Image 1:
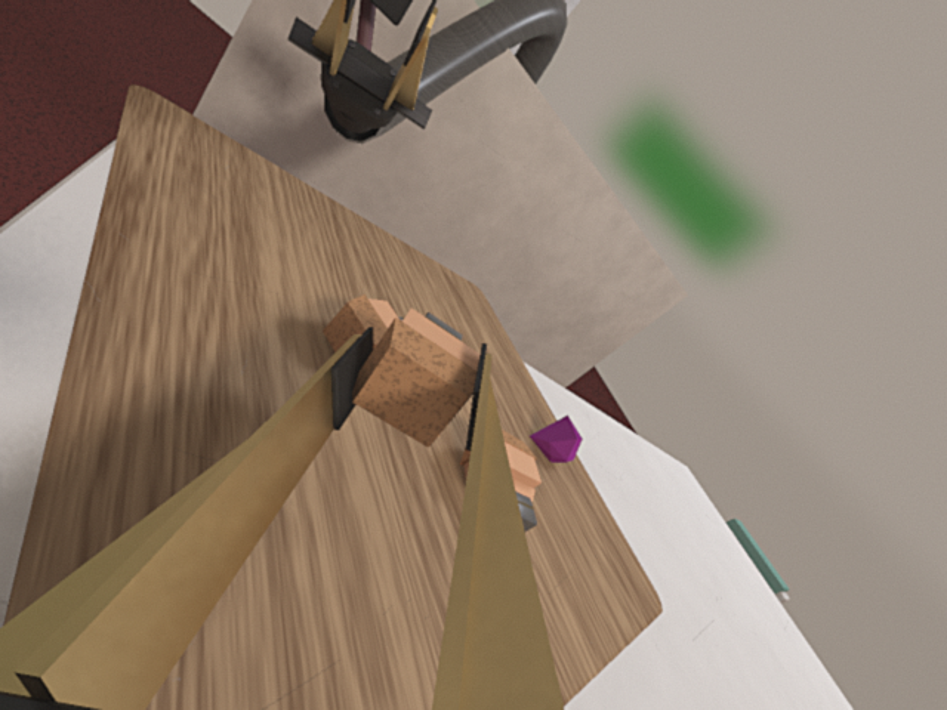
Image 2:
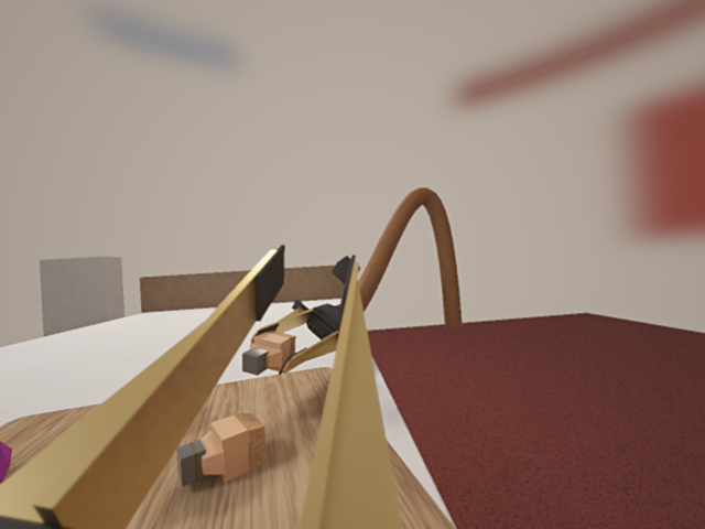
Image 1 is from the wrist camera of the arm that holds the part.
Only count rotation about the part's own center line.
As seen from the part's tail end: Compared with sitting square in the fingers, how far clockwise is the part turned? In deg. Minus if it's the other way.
28.2
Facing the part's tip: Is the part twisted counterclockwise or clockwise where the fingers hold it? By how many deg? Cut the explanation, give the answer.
counterclockwise, 28.2 degrees
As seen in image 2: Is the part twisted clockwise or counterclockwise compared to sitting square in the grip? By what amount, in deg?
counterclockwise, 28.2 degrees
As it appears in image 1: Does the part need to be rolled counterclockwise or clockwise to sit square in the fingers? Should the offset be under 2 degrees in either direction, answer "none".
counterclockwise
